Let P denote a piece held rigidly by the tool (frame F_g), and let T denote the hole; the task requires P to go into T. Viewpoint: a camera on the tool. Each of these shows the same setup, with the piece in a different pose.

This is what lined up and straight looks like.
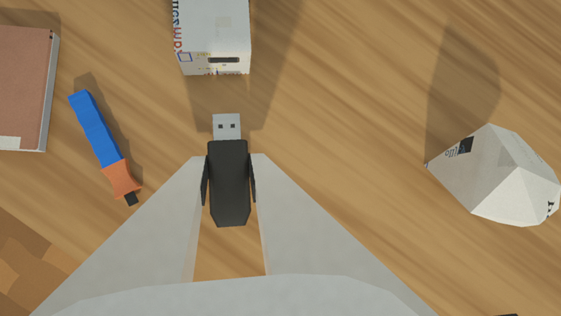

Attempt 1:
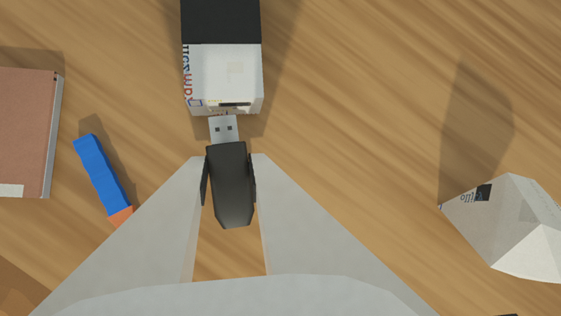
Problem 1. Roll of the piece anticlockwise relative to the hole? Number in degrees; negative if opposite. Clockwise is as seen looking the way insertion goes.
1

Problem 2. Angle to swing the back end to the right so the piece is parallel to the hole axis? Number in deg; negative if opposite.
-5

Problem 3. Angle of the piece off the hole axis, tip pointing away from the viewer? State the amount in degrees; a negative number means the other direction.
-10

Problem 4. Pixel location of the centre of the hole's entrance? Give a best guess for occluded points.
(234, 104)

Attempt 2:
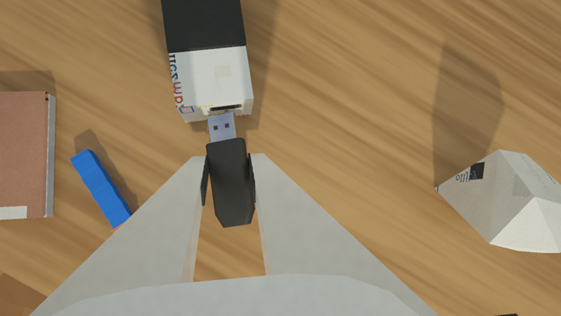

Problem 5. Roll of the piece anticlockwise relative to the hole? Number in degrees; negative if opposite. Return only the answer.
19

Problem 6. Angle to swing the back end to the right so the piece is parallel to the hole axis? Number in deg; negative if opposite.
0

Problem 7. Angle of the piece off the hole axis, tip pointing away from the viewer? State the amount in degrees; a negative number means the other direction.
0

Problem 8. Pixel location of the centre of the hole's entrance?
(225, 107)

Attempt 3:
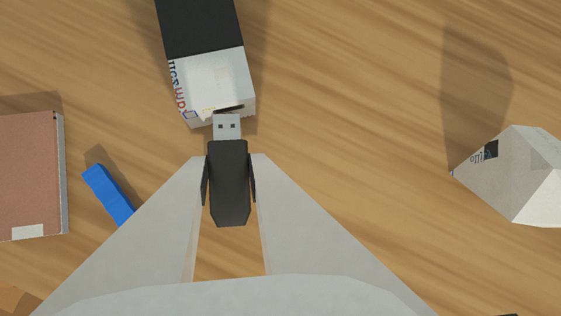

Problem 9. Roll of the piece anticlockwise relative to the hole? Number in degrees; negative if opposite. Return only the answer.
-3

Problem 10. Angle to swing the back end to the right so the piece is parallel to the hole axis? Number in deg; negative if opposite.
10

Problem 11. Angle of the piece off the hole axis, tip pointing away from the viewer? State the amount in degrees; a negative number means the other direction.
-2

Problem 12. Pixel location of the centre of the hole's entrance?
(229, 109)

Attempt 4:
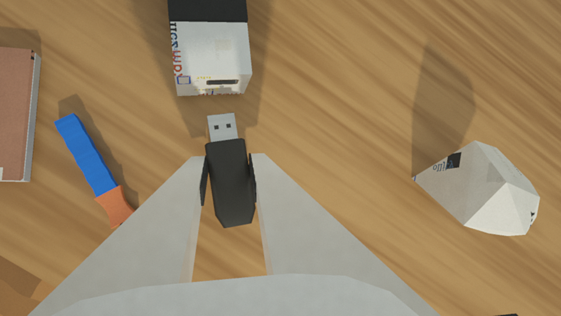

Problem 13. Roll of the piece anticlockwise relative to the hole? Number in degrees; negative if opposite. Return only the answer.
4

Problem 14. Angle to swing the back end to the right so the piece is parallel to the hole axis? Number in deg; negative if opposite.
-4

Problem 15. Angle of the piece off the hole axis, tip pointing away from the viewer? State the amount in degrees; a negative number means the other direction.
0

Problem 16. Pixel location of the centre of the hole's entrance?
(222, 82)

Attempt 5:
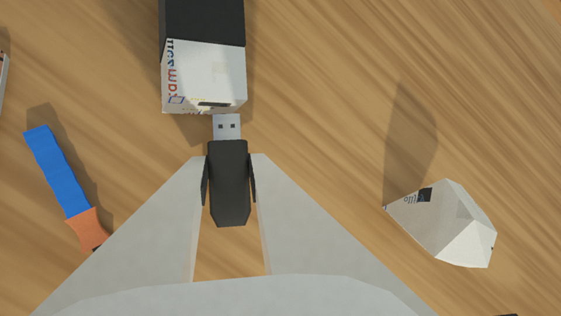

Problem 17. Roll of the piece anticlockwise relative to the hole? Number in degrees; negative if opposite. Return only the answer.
17

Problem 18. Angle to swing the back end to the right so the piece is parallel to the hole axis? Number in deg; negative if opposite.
0

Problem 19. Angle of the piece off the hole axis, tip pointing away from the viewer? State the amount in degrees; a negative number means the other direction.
0

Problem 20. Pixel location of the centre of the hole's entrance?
(214, 104)

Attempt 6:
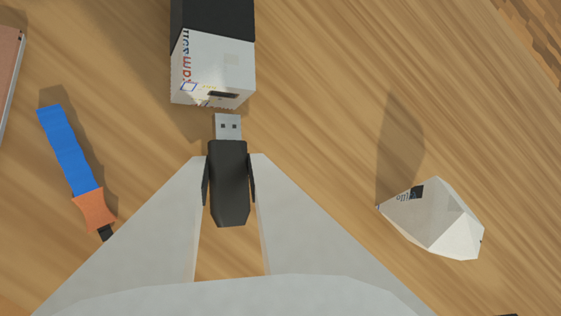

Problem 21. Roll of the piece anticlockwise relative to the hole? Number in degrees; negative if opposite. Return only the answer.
-2

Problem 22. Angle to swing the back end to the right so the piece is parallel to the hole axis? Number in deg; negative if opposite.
-2

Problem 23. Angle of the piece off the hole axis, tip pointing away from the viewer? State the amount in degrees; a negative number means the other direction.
-4

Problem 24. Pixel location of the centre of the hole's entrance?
(223, 94)
